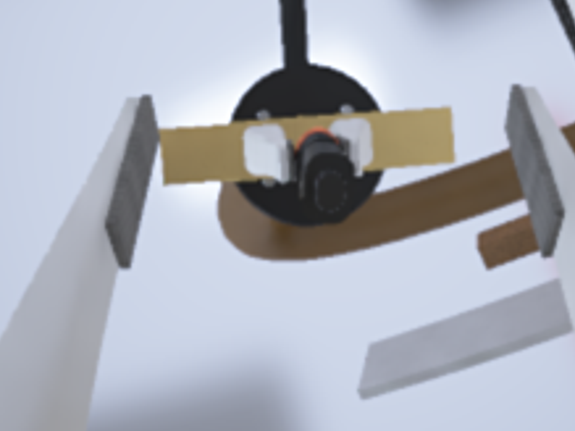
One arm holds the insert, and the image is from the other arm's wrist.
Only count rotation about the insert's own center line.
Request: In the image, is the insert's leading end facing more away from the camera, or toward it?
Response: toward
